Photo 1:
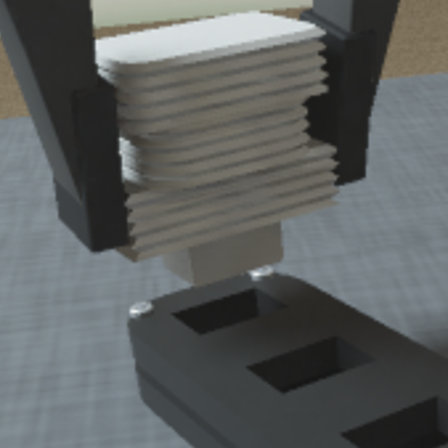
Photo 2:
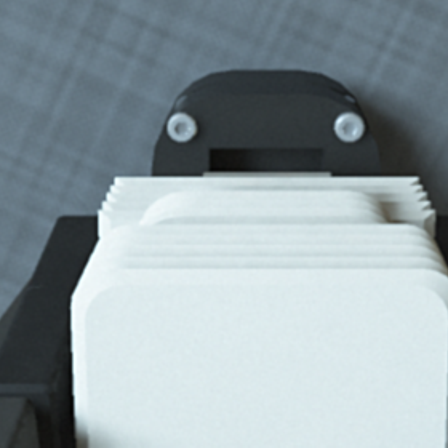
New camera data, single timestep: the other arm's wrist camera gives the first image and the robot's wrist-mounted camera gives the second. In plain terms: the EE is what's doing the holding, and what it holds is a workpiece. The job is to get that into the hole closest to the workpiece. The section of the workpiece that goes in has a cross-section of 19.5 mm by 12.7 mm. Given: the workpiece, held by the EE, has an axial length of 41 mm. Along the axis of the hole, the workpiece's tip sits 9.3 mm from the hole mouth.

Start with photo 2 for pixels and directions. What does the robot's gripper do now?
It's lined up and straight, so push it straight in.
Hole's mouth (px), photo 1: [229, 310]
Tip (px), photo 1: [223, 265]
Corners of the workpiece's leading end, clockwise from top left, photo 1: [166, 269], [249, 244], [281, 261], [195, 287]
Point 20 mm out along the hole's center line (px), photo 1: [217, 210]
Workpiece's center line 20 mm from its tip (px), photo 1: [211, 159]
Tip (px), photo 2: [266, 209]
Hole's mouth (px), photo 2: [266, 184]
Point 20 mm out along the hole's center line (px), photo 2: [266, 243]
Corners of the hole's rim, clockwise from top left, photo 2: [208, 147], [325, 147], [324, 220], [209, 220]
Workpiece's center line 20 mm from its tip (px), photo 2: [266, 280]
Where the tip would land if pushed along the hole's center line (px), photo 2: [266, 184]
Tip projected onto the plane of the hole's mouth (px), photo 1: [229, 310]
